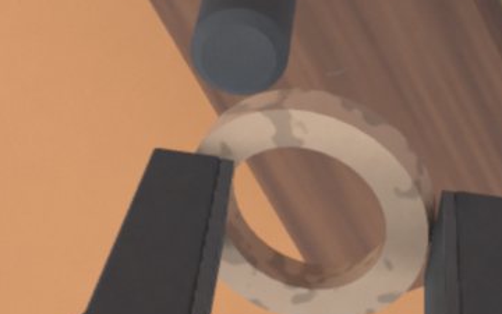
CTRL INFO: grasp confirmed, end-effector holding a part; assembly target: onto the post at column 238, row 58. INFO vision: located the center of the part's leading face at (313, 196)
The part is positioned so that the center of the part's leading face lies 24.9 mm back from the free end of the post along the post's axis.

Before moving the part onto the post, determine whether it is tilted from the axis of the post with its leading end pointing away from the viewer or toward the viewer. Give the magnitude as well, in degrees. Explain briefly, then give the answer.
If it were straight, the part would be seen about 34° from end-on
It's seen about 36° from end-on
Its back end leans 36 - 34 = 2° away from the viewer, so its leading end points toward the viewer
=> Toward, 2 degrees

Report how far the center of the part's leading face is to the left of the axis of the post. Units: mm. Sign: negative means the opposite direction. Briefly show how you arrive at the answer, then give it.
Leading end at (313, 196), post at (238, 58)
Gap along the axis ≈ 24.9 mm
Pushed straight on, it lands at (325, 72)
Its miss has a component of 88.5 px to the right
Scale that way ≈ 8.9 px/mm
Offset = 88.5 / 8.9 = 9.9 mm
=> -9.9

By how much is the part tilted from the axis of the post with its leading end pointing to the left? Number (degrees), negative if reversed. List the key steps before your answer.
Leading end at (313, 196)
10 mm back along its center line: (287, 254)
If it were straight, that would be at (307, 256)
The difference has a component of 20.7 px to the left
At about 10.73 px/mm, that's 20.7 / 10.73 = 1.9 mm
Its back end leans asin(1.9 / 10) = 11° that way, so its leading end points to the right
=> -11
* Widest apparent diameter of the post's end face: 76 px
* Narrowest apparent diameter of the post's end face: 66 px
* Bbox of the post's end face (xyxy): [200, 24, 276, 91]
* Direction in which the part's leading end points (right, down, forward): [0.25, -0.48, 0.84]
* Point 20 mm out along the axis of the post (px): (219, 153)
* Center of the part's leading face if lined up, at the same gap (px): (213, 180)
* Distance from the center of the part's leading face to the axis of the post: 10.0 mm
